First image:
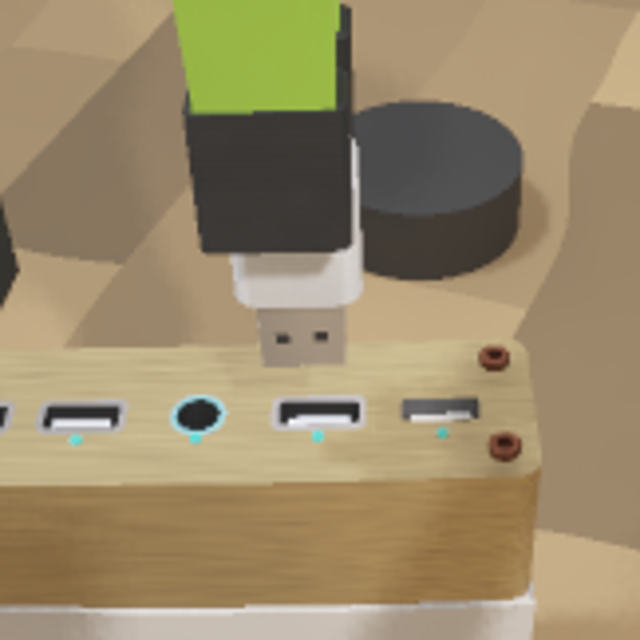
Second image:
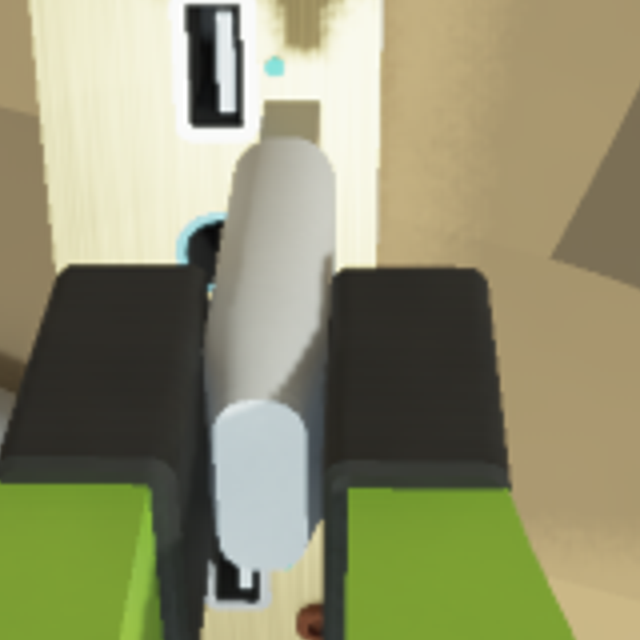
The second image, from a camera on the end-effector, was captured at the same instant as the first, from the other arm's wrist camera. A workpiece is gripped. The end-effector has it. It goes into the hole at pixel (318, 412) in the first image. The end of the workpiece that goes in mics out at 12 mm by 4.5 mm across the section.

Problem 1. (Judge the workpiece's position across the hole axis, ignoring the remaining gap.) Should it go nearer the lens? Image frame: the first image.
No

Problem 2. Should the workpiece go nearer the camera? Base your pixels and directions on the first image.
No

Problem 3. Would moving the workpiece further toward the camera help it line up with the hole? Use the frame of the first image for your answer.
No

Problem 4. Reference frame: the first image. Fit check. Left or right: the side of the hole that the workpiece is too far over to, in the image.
Left
